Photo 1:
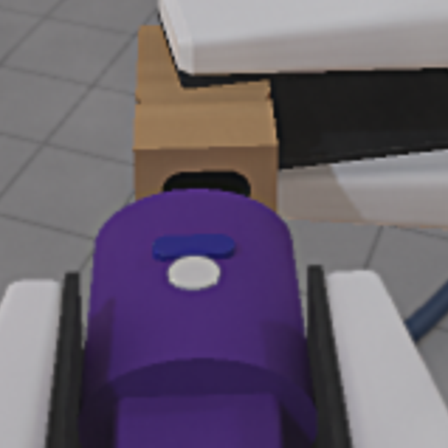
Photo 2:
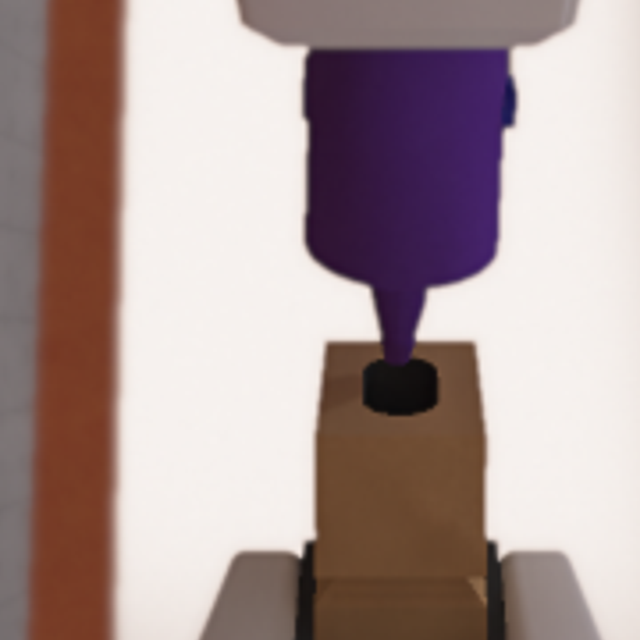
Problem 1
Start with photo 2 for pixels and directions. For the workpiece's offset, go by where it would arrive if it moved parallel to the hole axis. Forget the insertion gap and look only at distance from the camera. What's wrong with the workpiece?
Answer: Too far from the camera.

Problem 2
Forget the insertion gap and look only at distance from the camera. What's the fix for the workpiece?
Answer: Move it toward the camera.

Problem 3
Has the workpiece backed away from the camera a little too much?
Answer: Yes

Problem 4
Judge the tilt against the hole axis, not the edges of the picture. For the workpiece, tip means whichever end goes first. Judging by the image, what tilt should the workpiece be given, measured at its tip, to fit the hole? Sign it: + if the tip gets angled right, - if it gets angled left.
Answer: 2°
